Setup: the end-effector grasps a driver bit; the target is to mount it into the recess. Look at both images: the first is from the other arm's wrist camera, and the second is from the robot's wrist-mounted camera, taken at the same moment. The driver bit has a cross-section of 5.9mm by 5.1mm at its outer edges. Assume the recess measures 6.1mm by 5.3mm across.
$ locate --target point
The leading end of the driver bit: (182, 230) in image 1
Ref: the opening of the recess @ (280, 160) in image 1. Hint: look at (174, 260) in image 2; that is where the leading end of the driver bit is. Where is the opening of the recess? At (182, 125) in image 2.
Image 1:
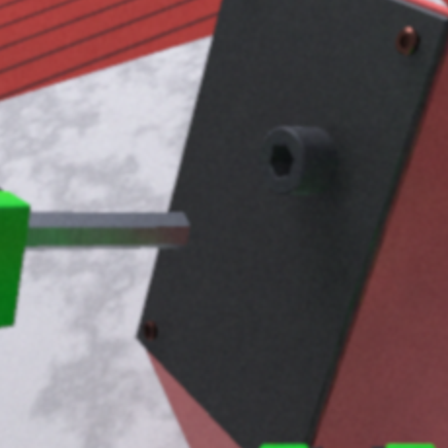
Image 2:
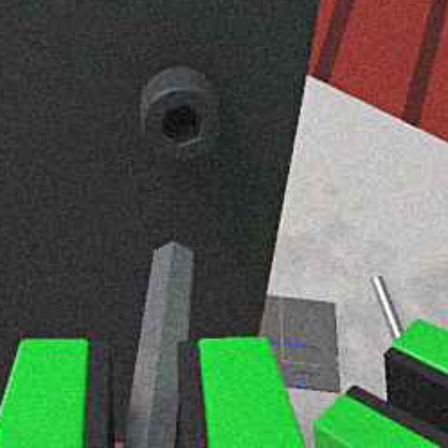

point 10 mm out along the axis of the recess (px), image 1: (234, 161)
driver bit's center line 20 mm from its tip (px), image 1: (63, 231)
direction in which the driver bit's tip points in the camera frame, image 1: [0.80, 0.04, 0.60]
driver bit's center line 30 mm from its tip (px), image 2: (157, 392)
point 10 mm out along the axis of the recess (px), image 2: (186, 155)
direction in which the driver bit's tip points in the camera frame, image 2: [0.16, -0.23, 0.96]
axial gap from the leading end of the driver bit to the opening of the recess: 16.6 mm
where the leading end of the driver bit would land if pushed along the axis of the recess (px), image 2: (169, 202)
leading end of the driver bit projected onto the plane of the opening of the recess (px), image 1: (261, 224)
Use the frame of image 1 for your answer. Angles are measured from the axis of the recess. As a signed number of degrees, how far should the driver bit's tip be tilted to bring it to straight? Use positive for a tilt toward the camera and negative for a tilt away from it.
-5.4°
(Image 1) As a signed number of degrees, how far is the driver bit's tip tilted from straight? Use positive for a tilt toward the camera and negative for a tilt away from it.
+5.4°
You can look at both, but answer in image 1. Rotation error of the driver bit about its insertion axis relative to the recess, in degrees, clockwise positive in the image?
-9.6
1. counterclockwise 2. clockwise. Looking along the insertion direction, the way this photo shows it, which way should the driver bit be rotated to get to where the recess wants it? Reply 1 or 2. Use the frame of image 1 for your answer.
2
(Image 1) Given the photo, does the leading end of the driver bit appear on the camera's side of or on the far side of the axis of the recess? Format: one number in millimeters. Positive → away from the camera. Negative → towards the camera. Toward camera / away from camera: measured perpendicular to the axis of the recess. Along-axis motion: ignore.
5.5
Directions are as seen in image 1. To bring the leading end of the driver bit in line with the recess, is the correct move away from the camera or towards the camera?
towards
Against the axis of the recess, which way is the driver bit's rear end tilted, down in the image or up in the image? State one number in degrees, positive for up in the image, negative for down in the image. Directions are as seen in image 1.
2.9
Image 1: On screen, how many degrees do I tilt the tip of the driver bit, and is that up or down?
2.9°, up
